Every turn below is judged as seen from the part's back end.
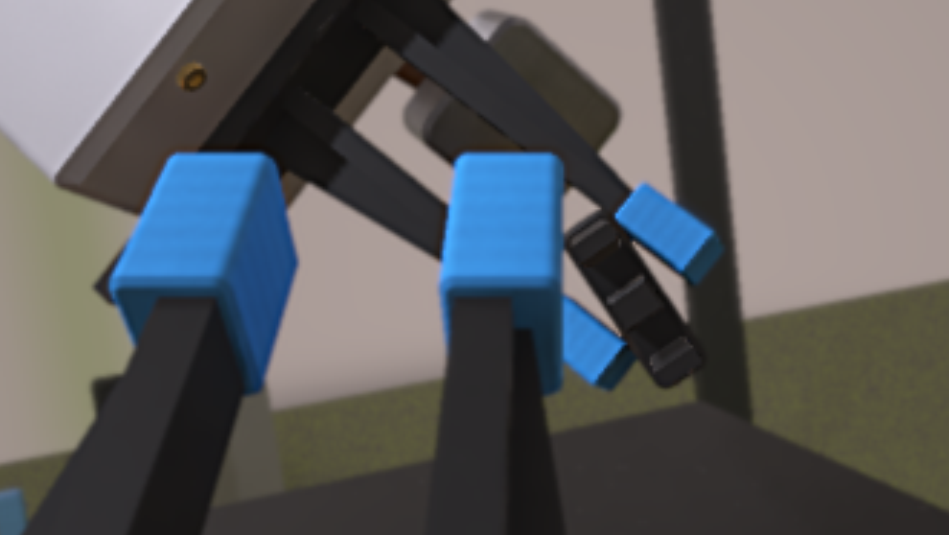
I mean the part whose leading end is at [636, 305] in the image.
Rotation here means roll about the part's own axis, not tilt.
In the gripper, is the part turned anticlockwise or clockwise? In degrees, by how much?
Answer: 18° anticlockwise
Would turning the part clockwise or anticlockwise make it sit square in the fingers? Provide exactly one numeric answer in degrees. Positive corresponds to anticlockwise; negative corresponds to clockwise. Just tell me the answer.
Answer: -18
